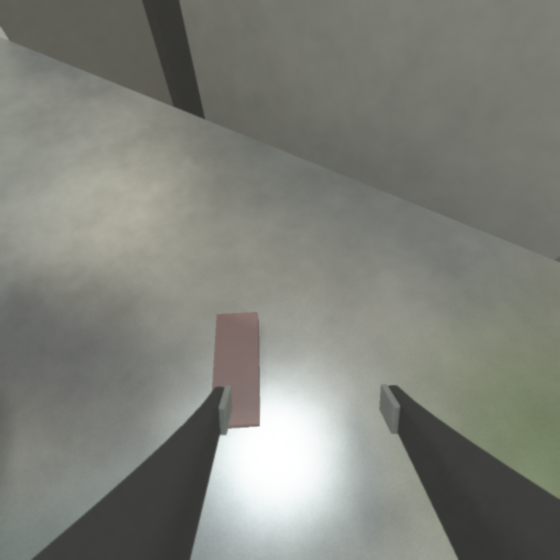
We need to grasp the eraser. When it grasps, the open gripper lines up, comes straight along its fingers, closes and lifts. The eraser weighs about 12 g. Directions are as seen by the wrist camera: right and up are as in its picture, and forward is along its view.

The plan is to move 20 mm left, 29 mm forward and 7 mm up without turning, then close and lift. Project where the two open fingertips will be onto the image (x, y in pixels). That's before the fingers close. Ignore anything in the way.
(202, 361) and (321, 360)

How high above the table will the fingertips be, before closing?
11 mm

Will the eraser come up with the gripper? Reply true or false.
true
